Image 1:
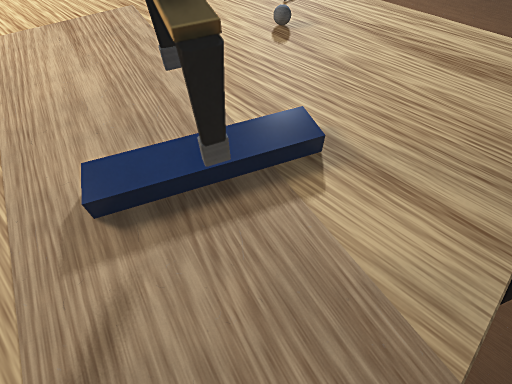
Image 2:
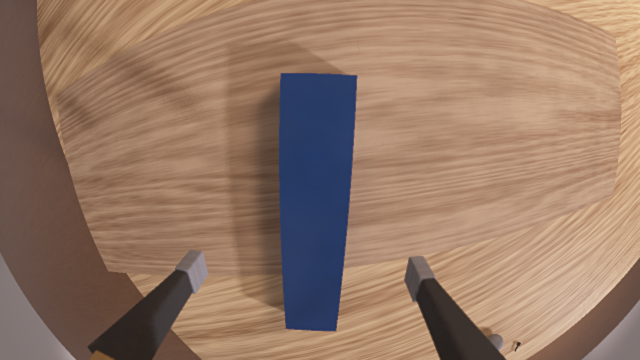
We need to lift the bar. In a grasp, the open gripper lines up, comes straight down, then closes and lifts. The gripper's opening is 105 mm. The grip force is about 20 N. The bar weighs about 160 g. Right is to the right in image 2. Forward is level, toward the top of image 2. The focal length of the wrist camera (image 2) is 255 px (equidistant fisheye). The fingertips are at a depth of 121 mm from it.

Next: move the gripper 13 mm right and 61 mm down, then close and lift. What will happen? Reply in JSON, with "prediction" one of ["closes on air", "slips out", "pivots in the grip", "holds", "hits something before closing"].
{"prediction": "holds"}

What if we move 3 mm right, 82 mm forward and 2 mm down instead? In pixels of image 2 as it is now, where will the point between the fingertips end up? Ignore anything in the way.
(306, 95)

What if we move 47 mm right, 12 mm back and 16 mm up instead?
(400, 307)
